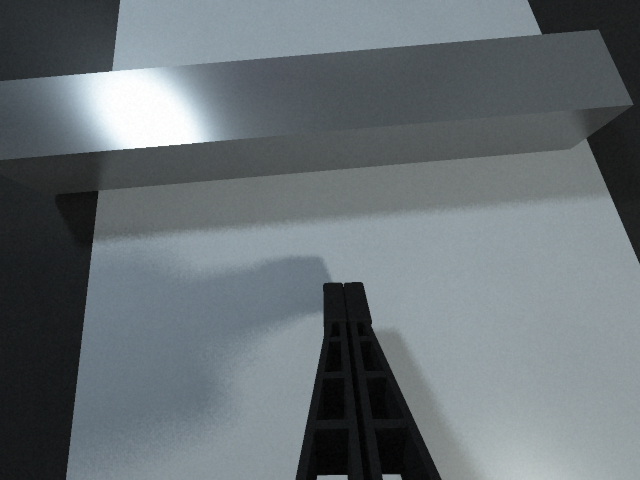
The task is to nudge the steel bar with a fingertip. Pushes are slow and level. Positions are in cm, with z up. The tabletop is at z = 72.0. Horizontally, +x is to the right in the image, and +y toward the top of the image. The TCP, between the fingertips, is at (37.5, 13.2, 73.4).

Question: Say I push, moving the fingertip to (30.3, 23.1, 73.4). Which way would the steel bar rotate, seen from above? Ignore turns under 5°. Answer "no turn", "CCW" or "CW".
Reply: CW

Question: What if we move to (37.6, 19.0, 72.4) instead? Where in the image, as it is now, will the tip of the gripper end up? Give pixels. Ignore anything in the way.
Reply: (341, 177)
